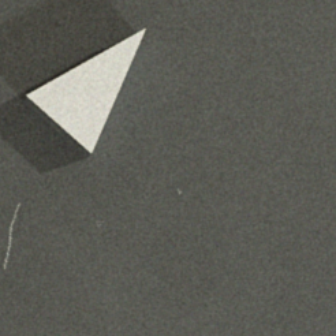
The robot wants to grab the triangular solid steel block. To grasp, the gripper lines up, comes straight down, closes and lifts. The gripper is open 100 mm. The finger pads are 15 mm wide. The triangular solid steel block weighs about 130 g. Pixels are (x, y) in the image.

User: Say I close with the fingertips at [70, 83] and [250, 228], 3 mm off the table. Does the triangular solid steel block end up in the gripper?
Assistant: No
